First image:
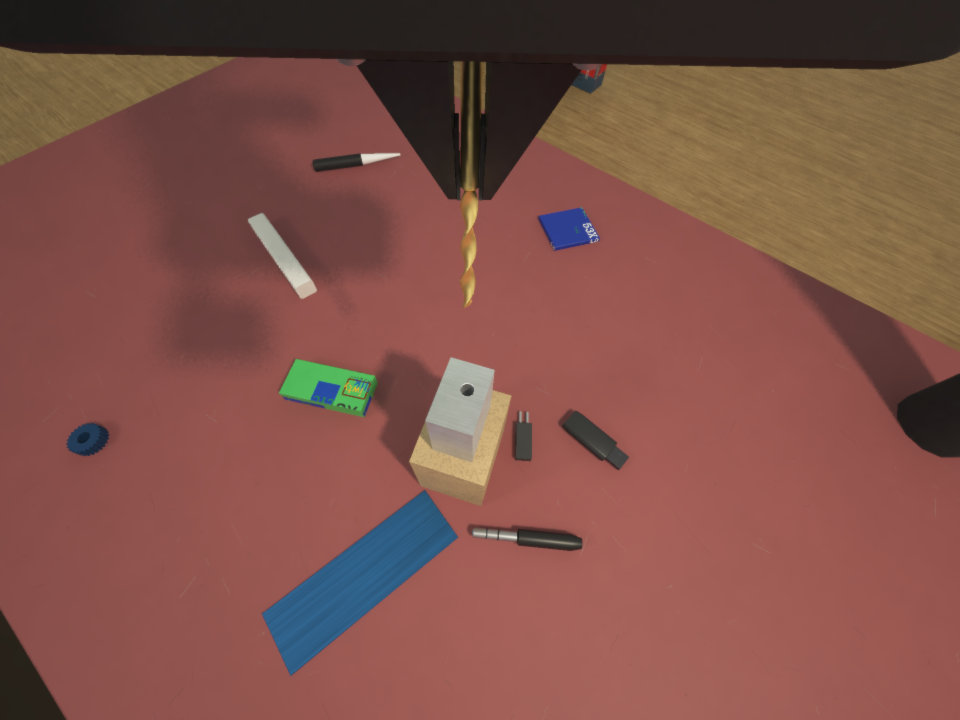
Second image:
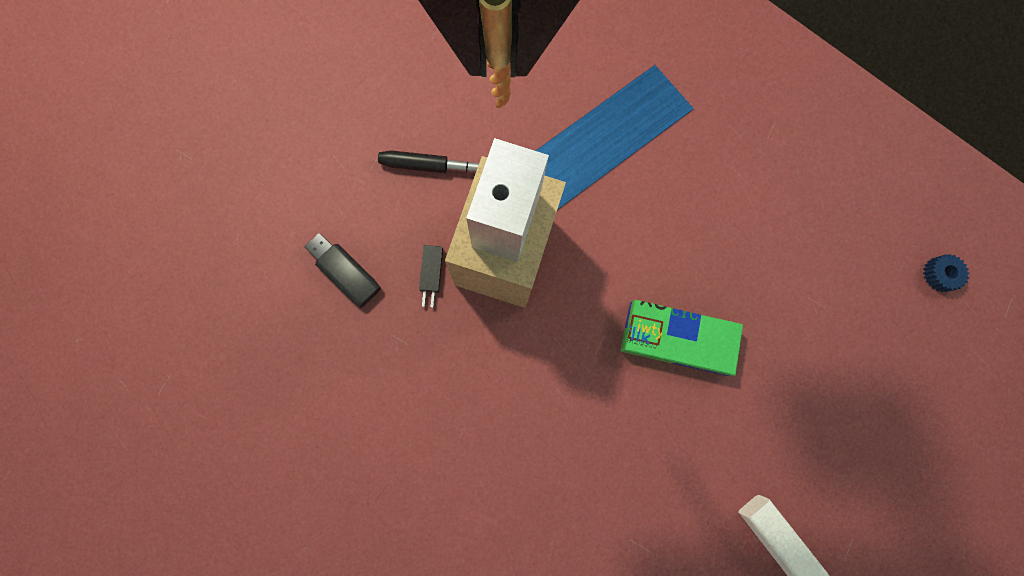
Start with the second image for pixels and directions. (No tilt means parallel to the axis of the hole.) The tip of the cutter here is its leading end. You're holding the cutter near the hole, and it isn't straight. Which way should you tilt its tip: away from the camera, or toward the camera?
toward
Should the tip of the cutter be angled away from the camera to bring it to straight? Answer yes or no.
no
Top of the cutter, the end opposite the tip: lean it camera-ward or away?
Away
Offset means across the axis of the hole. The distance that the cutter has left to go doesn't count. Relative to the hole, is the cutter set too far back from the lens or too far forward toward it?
Too far back from the lens, 0.7 mm.
